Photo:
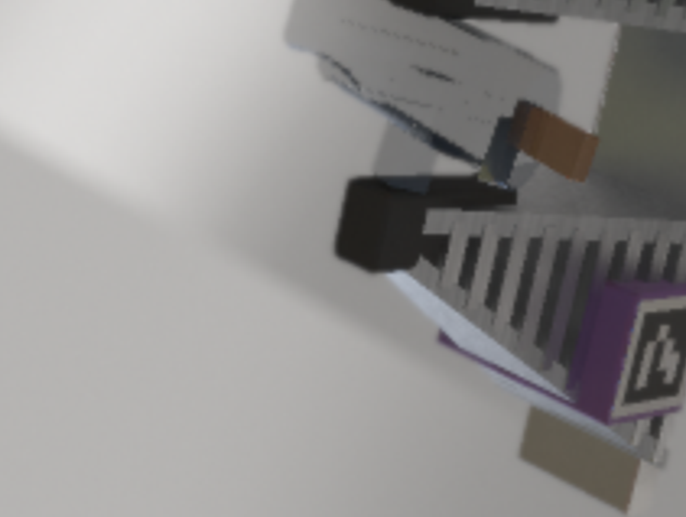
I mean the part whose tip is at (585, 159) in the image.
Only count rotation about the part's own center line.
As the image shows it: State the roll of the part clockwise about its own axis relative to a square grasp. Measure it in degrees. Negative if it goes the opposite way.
+7
